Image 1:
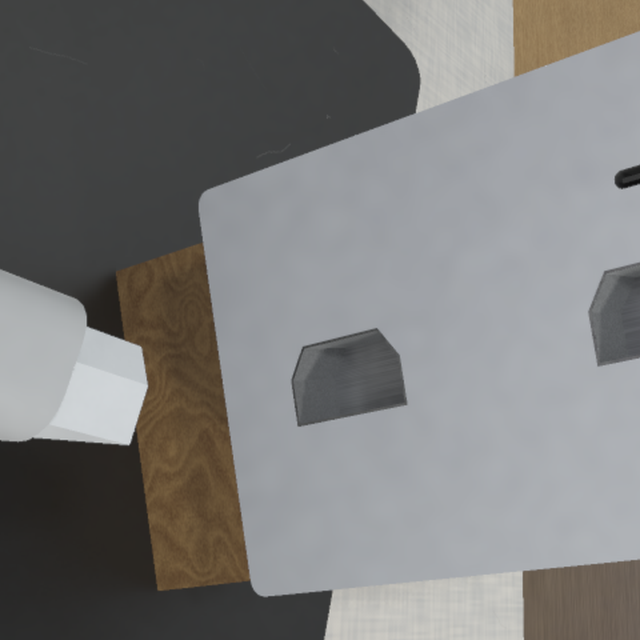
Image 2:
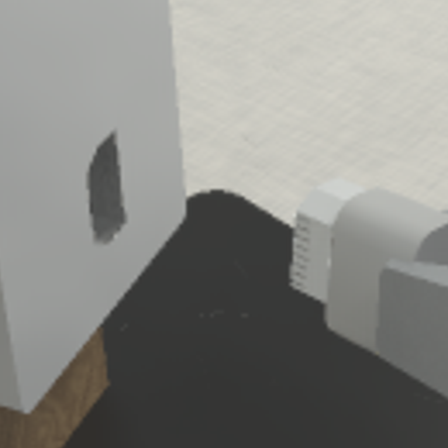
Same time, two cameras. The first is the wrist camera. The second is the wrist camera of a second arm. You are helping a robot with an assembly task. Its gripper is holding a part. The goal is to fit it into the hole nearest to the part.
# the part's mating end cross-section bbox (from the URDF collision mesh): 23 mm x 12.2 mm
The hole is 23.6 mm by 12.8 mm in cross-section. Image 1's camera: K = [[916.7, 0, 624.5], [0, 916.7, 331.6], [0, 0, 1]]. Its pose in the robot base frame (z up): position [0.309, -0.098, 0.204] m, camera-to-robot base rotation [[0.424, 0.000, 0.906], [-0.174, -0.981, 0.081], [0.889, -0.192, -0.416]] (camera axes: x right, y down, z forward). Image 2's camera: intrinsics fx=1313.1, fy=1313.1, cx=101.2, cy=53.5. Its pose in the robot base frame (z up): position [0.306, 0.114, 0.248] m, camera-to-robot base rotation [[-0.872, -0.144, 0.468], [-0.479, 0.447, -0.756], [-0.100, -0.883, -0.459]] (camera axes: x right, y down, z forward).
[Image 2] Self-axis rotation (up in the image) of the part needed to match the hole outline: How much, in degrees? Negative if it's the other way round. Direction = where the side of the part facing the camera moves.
-11

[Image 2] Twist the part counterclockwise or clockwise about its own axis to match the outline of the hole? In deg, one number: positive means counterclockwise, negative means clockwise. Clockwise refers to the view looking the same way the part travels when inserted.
11

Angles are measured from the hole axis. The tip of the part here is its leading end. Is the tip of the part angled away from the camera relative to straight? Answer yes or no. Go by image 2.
yes

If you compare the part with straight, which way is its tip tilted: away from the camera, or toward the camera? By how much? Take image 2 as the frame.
Away from the camera, 17 degrees

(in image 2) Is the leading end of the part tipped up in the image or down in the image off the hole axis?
Up

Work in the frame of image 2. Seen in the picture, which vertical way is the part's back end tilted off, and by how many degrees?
Down, 10°
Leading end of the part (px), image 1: (86, 393)
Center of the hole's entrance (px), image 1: (345, 376)
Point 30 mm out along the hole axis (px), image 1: (197, 385)
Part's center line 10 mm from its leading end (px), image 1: (7, 369)
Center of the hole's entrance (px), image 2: (105, 192)
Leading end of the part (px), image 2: (312, 238)
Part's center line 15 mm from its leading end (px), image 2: (374, 267)
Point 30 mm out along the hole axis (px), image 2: (235, 221)
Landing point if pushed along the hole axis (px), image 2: (105, 192)
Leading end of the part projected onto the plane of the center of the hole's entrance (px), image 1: (345, 376)

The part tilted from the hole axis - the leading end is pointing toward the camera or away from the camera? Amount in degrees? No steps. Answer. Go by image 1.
0°

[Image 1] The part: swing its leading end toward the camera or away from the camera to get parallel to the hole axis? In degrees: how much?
0°
